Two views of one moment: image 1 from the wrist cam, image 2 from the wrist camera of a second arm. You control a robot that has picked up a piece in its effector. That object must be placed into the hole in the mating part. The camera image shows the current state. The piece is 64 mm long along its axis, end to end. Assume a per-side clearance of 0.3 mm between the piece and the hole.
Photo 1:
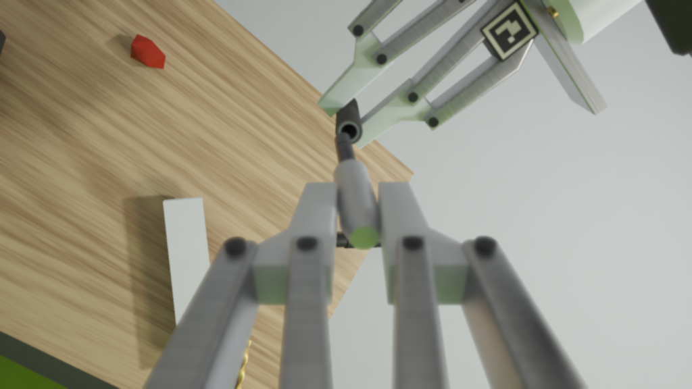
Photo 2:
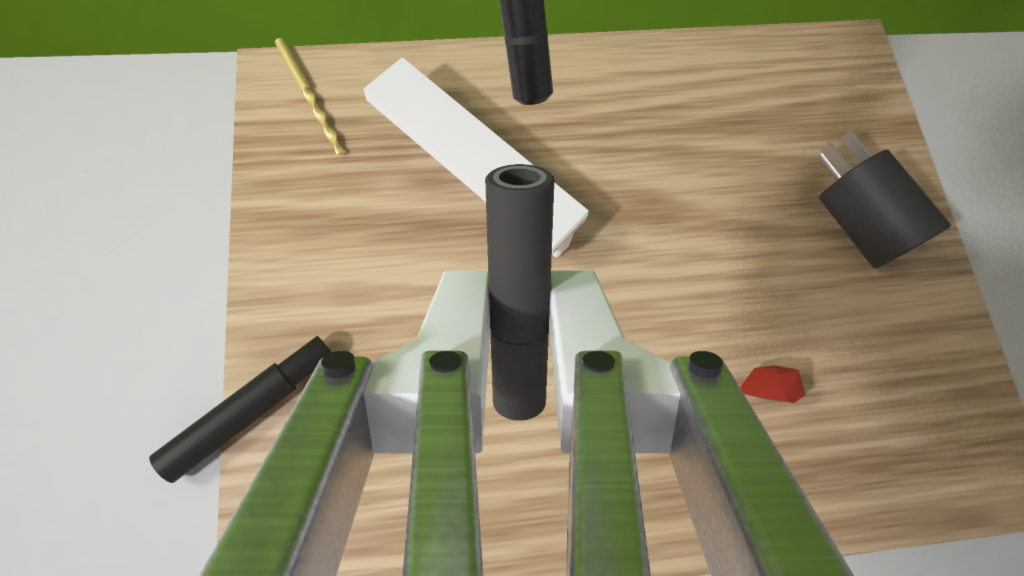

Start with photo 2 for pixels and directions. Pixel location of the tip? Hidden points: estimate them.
(533, 100)
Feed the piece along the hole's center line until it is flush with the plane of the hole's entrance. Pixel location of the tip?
(532, 172)
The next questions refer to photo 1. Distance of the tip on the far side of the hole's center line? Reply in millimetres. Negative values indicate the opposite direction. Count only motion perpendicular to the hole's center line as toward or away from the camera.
-0.5
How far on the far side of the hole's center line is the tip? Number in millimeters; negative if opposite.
-0.5
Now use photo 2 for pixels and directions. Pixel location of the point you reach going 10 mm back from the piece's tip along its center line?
(525, 32)
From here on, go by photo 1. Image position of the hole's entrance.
(349, 131)
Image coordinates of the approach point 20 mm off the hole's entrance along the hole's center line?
(350, 146)
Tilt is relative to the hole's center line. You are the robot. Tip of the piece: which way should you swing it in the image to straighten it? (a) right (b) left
a
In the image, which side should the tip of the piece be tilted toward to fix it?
Right
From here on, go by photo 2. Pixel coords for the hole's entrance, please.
(519, 176)
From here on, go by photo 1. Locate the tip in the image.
(342, 139)
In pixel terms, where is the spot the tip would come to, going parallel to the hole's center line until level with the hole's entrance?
(342, 131)
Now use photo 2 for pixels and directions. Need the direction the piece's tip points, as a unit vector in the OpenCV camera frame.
[0.14, 0.82, 0.56]
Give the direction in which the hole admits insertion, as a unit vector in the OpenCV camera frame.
[0.00, 0.82, 0.57]
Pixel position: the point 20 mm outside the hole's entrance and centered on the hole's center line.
(520, 49)
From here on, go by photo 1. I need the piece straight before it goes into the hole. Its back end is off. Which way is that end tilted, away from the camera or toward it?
Away from the camera.
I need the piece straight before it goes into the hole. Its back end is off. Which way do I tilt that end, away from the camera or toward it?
Toward the camera.
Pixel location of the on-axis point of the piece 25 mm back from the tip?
(348, 168)
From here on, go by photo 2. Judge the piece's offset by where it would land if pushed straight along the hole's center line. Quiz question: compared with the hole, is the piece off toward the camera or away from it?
Away from it
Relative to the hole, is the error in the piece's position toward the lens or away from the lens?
Away from the lens
